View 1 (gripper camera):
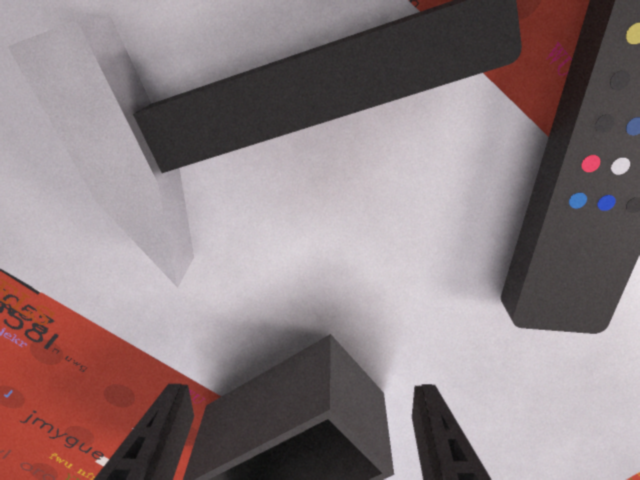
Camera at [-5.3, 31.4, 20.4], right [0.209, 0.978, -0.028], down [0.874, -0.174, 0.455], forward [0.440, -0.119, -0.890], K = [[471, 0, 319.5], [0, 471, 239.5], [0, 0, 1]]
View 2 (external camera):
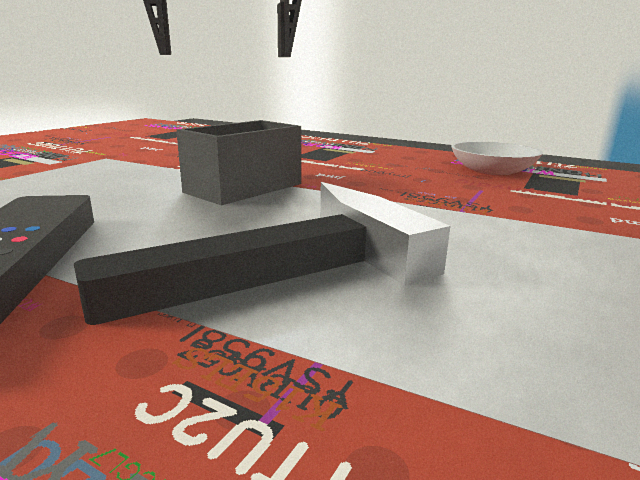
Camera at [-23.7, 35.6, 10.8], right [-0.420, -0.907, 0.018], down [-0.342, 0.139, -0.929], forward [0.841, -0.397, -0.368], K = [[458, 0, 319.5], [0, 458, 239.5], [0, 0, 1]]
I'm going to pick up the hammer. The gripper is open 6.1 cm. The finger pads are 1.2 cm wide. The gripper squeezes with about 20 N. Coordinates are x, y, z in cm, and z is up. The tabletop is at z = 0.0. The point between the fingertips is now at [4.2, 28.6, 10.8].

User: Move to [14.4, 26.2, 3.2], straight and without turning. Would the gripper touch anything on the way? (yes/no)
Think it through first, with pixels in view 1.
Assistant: Path of the gripper's tip: [301, 400] to [310, 437]
Height above the table: 10.8 cm to 3.2 cm
After 10.6 cm, a finger hits the tray at [243, 454].
Answer: yes

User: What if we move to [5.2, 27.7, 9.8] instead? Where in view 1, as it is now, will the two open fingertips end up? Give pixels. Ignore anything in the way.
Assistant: [185, 402] and [383, 403]

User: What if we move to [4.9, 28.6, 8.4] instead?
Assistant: [218, 359] and [404, 359]

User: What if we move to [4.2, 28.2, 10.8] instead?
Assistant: [178, 401] and [398, 402]

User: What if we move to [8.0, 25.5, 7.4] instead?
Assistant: [174, 415] and [331, 416]

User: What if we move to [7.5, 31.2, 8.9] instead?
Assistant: [313, 417] and [495, 418]

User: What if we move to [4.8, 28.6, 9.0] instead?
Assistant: [213, 370] and [406, 370]

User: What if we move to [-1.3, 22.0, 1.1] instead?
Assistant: [65, 155] and [206, 153]
